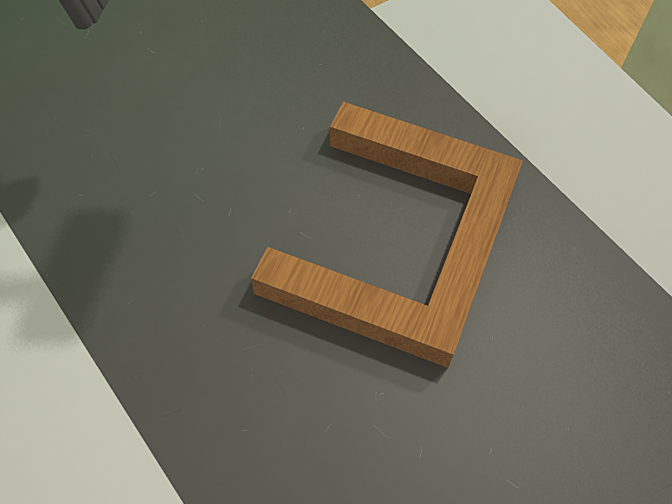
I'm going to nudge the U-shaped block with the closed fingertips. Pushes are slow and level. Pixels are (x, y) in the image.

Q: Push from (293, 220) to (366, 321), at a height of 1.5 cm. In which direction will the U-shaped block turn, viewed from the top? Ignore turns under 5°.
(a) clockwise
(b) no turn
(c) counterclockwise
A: c
